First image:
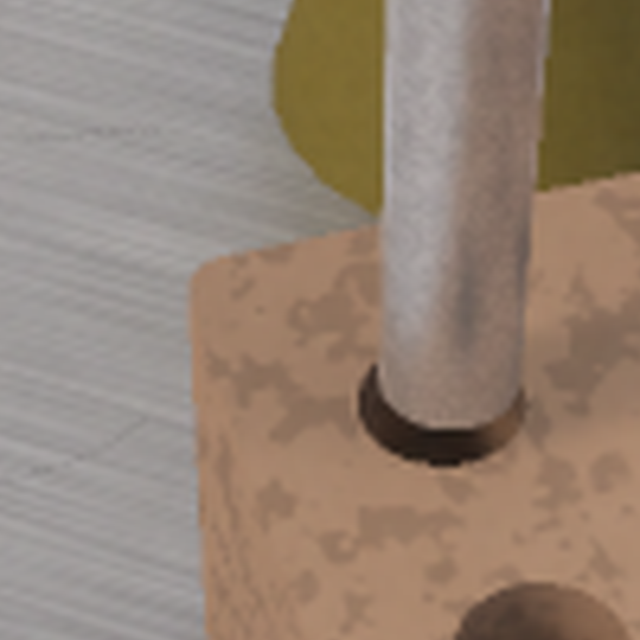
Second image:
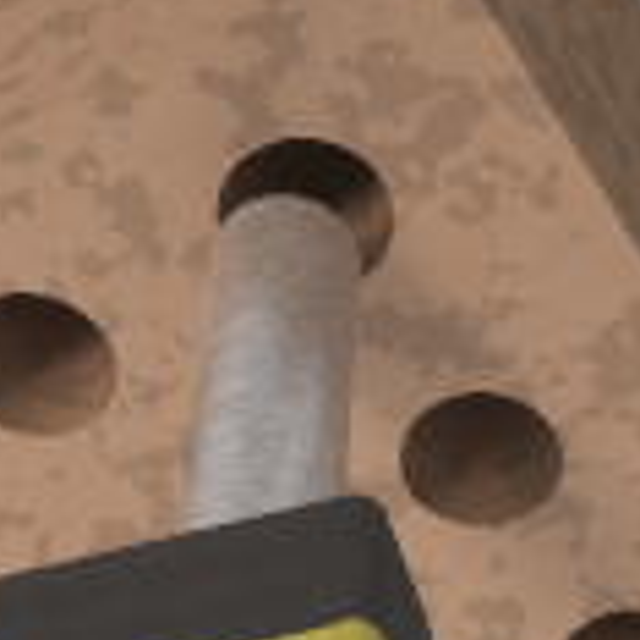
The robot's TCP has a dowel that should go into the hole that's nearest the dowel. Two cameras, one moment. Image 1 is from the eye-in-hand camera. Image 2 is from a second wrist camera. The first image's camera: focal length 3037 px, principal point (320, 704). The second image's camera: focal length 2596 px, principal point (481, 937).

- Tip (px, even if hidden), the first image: (449, 390)
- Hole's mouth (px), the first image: (441, 402)
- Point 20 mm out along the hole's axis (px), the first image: (454, 137)
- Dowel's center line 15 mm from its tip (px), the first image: (458, 193)
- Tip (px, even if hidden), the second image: (287, 249)
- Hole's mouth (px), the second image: (305, 218)
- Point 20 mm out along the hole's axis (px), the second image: (284, 446)
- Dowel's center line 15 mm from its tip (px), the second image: (270, 419)
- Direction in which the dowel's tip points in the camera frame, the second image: [0.00, -0.73, 0.68]
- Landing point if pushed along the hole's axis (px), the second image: (289, 227)
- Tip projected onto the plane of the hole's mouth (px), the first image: (447, 415)
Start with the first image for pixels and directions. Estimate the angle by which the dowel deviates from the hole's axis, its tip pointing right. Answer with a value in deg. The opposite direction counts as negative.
0
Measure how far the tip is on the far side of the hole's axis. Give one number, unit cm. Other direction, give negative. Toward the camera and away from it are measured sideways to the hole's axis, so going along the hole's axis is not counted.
-0.10
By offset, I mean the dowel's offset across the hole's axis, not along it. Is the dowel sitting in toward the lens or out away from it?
in
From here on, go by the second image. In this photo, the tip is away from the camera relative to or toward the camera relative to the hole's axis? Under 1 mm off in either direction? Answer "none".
none
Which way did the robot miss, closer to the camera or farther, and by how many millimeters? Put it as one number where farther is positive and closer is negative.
+0.7 mm
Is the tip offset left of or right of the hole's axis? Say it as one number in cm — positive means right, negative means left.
-0.08
